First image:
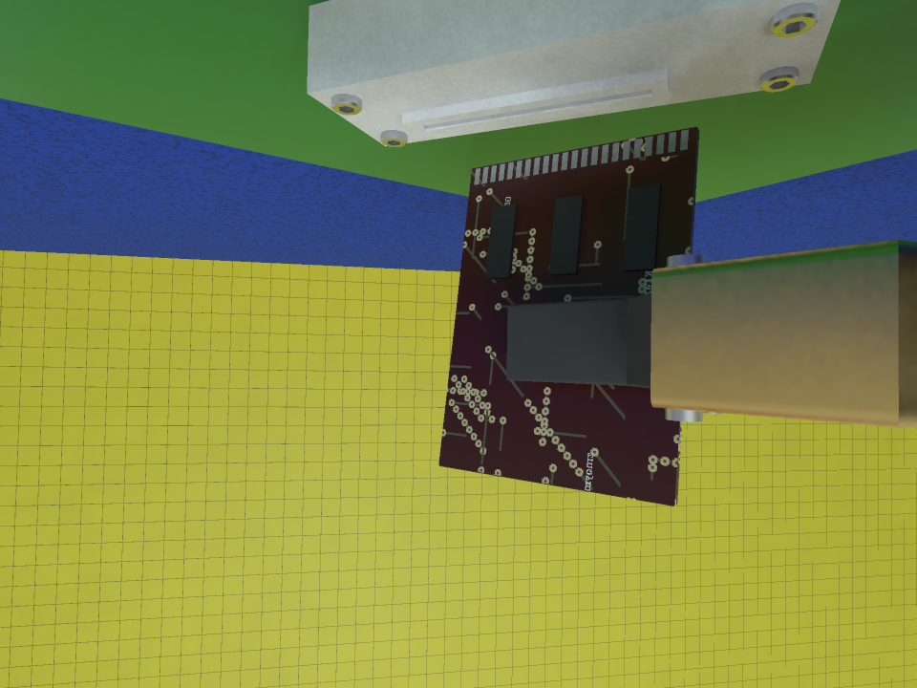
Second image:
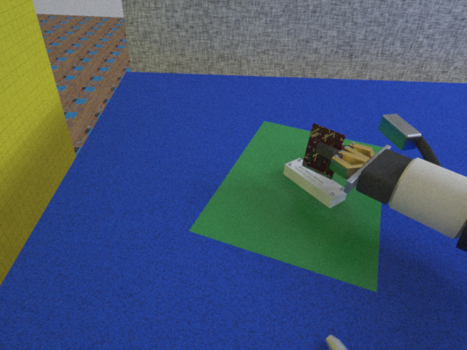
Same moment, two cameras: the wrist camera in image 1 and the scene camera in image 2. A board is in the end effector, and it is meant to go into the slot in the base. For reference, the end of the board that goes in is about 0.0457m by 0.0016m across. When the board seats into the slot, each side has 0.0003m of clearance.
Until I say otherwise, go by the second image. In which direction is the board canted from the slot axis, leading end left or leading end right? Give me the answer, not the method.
Left

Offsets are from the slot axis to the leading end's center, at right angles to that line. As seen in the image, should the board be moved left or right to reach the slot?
Left

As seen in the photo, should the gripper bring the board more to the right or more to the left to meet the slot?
It should bring it more to the left.

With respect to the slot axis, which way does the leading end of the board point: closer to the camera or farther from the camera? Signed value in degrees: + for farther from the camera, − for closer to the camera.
-7

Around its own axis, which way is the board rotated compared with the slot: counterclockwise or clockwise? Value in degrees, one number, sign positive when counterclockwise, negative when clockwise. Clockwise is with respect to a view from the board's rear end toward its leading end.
+11

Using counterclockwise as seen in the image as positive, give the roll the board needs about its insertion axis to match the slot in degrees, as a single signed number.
-11

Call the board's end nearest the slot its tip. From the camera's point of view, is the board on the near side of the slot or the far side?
The near side.

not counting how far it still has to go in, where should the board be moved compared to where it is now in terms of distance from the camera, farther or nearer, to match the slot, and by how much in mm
farther, 6 mm

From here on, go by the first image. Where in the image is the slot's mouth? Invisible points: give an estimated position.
[528, 112]

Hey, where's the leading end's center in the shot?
[573, 151]

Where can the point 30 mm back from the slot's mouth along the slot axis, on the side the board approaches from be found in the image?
[526, 262]

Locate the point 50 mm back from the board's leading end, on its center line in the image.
[550, 411]

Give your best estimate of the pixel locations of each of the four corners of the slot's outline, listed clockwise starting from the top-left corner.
[421, 126], [650, 90], [651, 95], [426, 130]

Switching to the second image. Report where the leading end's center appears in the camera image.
[316, 172]

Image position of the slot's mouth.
[310, 174]

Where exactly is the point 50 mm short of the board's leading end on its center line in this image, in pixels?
[326, 138]

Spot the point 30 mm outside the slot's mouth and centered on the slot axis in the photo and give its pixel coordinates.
[314, 156]

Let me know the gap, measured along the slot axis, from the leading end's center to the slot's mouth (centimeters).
0.9 cm

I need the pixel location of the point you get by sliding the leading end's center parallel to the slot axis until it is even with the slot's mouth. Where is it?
[315, 177]

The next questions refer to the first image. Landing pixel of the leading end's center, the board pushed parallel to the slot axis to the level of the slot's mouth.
[573, 105]

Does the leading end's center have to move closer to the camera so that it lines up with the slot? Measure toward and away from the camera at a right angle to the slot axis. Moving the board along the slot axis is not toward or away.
No

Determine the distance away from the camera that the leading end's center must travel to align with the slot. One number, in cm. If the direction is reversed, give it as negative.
+0.2
